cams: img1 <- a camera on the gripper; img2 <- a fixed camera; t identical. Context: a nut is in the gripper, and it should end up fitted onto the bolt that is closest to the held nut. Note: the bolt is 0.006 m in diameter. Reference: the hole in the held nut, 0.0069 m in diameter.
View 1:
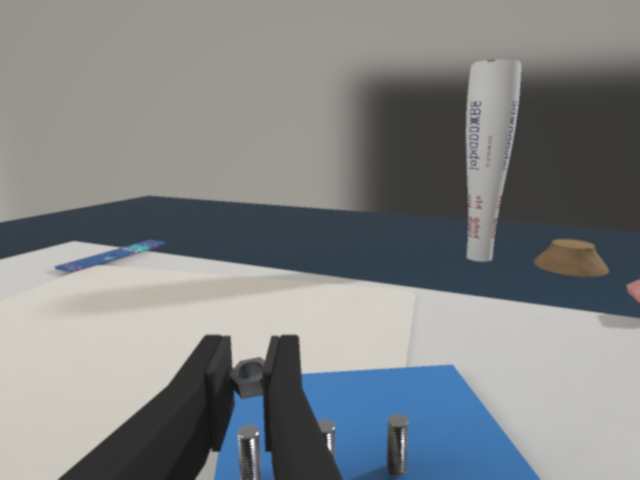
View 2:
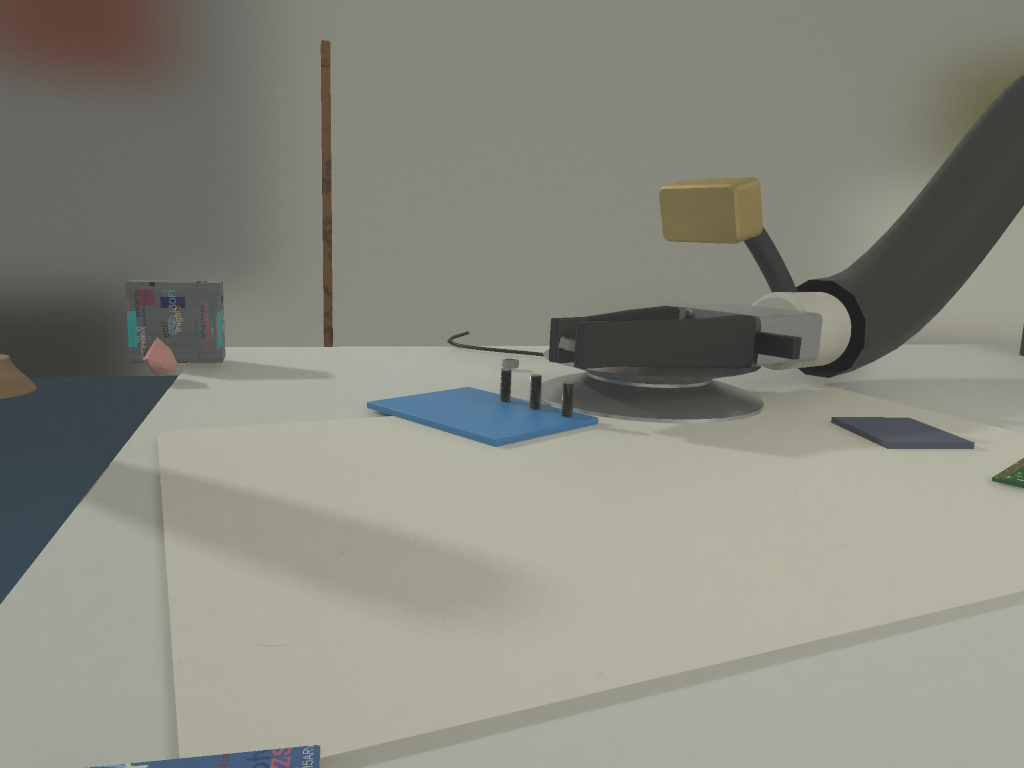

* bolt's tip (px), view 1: (248, 430)
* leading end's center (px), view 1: (253, 385)
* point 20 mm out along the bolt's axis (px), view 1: (245, 365)
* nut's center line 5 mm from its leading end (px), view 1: (249, 370)
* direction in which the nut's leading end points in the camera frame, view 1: [0.14, 0.91, 0.38]
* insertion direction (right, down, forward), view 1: [0.00, 0.97, 0.24]
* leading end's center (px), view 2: (569, 349)
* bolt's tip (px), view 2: (568, 381)
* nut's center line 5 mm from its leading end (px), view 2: (571, 339)
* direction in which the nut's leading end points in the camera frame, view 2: [-0.24, 0.95, 0.20]
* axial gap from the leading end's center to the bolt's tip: 15.0 mm
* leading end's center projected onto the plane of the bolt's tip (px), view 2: (567, 380)
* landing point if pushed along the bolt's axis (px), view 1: (255, 434)

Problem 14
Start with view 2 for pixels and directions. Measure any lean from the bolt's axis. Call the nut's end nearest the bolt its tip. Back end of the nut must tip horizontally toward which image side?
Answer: Left

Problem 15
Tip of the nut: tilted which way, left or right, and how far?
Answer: 12° to the left

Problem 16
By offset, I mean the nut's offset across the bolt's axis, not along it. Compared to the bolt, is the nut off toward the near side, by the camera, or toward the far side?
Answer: Toward the far side, 2.7 mm.

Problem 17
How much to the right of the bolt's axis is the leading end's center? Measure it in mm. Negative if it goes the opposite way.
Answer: -0.4
